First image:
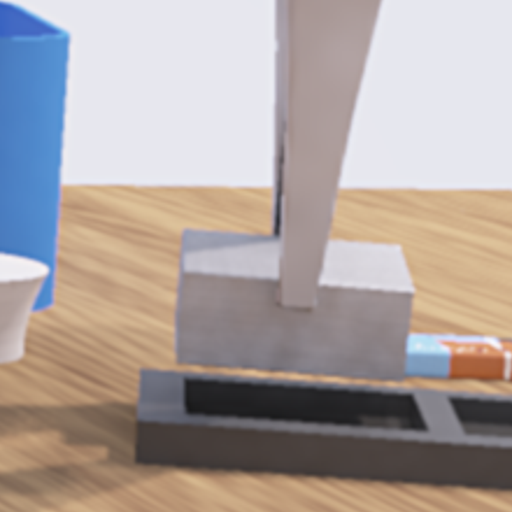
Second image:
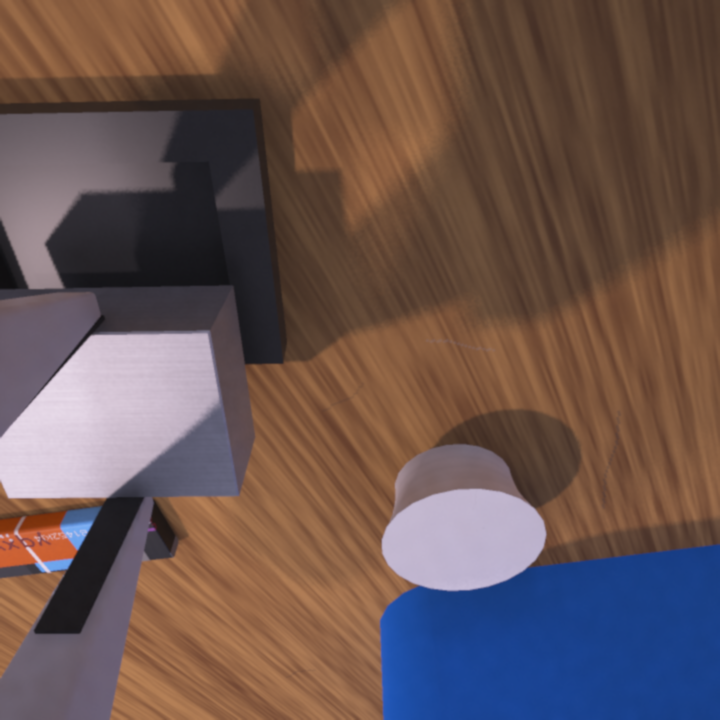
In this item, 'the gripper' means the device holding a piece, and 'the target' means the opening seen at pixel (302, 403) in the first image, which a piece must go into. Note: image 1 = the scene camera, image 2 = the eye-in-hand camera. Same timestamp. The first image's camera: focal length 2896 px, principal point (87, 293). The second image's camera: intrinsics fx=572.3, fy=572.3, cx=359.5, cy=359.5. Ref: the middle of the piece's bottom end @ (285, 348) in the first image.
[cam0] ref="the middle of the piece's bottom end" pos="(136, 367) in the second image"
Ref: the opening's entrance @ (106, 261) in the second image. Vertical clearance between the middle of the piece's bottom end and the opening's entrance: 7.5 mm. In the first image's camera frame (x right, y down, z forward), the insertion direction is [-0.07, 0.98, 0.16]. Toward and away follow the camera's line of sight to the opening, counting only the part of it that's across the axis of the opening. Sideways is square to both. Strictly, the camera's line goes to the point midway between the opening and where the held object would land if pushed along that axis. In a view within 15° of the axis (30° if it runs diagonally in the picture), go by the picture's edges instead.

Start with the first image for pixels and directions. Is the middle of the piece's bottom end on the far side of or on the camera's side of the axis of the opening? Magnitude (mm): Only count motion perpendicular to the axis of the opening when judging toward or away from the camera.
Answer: Far side, 22.1 mm

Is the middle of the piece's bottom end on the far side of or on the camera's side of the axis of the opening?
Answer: Far side

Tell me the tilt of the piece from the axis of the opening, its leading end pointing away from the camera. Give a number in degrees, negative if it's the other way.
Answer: 6

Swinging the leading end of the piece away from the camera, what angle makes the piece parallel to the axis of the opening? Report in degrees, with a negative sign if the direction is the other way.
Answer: -6

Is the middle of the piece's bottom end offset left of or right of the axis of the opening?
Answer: Left

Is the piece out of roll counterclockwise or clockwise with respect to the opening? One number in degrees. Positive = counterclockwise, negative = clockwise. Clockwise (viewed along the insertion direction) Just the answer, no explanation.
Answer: 0

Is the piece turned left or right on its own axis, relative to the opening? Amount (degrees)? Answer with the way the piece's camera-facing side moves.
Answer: 0°
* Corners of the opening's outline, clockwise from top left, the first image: (183, 377), (413, 393), (429, 432), (184, 414)
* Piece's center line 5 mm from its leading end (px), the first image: (288, 326)
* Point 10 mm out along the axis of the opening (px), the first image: (306, 357)
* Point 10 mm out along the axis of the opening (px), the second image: (88, 284)
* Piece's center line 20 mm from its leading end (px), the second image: (100, 421)
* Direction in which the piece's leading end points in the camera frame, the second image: [0.01, -0.51, 0.86]
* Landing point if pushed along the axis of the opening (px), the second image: (146, 348)
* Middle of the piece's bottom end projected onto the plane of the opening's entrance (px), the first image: (283, 382)

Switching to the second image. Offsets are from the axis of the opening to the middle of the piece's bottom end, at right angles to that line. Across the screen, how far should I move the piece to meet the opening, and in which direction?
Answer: 16.5 mm to the left

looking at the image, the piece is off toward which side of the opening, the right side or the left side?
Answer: the right side

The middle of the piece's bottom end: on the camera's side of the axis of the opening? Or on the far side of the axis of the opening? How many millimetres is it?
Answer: Far side, 15.3 mm

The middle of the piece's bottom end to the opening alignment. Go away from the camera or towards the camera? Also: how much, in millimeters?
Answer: Towards, 15.3 mm
